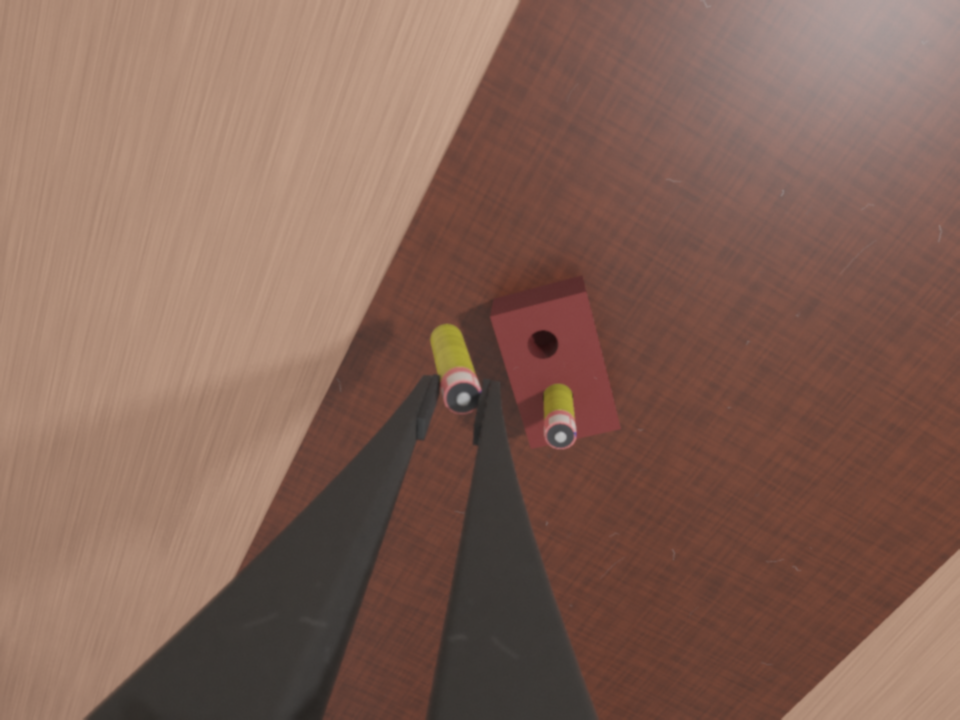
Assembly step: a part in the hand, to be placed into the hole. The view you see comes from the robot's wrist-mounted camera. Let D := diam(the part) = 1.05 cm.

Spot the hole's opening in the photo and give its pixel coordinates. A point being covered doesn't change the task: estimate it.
(542, 344)

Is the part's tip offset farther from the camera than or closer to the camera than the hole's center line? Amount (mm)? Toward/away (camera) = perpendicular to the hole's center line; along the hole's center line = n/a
5 mm closer

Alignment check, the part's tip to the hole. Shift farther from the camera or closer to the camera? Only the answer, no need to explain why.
farther

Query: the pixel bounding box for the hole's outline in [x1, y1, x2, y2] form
[527, 330, 558, 358]

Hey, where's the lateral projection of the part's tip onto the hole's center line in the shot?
(543, 369)

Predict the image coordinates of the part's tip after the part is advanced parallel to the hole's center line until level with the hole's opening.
(454, 316)

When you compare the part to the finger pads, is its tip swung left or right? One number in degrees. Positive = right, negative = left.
-14

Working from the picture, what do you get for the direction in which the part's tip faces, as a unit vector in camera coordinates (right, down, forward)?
[-0.15, -0.39, 0.91]

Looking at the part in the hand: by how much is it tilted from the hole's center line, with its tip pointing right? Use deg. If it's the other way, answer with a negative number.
-13

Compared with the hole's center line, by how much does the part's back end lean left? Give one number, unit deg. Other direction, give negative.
-13

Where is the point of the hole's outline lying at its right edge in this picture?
(558, 347)

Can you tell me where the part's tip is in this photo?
(446, 338)
